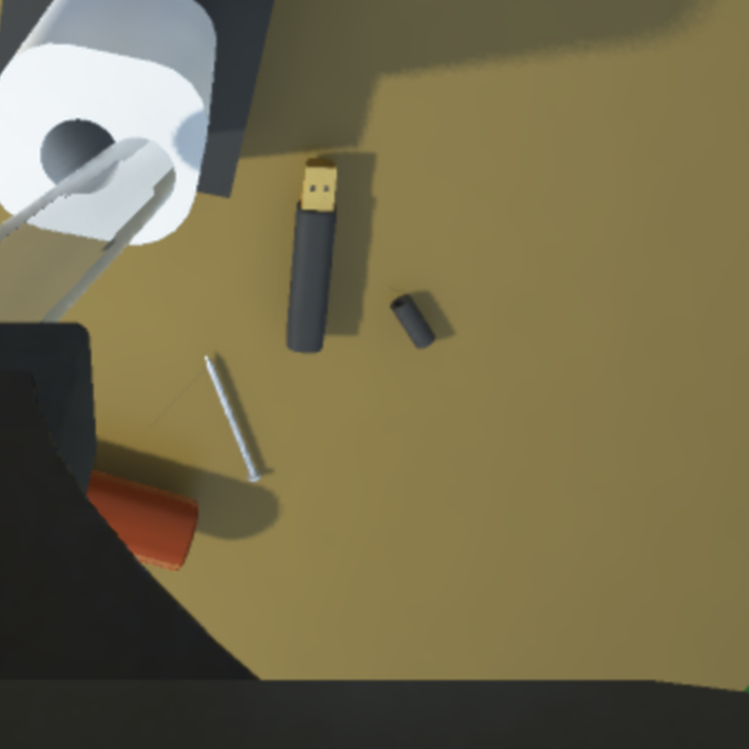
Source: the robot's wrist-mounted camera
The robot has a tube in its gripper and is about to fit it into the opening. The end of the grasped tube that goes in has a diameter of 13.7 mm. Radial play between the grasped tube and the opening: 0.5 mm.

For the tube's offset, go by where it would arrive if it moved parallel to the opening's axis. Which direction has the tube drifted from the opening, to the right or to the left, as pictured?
It has drifted to the right.

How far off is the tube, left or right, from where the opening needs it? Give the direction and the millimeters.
11 mm right

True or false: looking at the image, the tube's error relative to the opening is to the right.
True

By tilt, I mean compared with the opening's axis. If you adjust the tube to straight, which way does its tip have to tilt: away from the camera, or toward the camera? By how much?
Toward the camera, 6 degrees

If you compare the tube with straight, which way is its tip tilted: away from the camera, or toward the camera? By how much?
Away from the camera, 6 degrees

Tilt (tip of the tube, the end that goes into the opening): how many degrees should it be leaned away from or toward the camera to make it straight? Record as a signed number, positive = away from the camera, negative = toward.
-6°

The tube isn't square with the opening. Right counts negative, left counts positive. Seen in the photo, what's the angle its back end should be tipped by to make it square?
-10°

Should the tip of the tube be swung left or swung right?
It should be swung left.

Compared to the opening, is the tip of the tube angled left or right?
Right.

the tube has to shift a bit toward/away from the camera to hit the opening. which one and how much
away, 4 mm

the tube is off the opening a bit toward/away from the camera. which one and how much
toward, 4 mm
